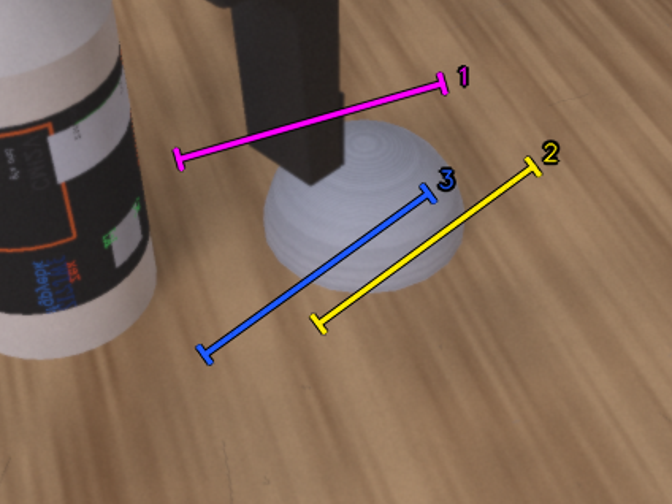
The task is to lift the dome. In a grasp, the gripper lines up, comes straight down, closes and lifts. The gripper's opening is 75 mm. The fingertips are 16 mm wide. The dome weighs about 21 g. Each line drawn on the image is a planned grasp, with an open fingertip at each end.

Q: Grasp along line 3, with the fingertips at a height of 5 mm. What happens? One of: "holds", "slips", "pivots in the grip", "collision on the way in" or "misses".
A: collision on the way in
